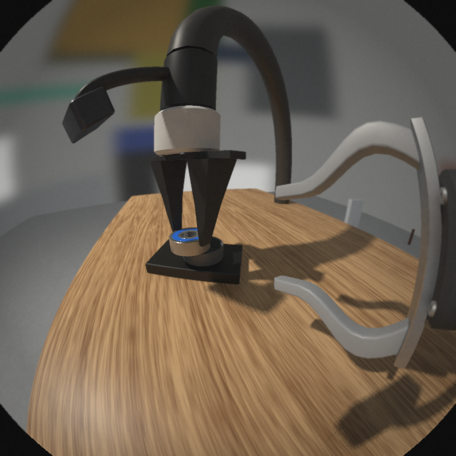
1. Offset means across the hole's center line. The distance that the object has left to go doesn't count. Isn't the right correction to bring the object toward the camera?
No

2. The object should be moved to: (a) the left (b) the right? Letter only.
b

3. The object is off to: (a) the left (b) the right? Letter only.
a
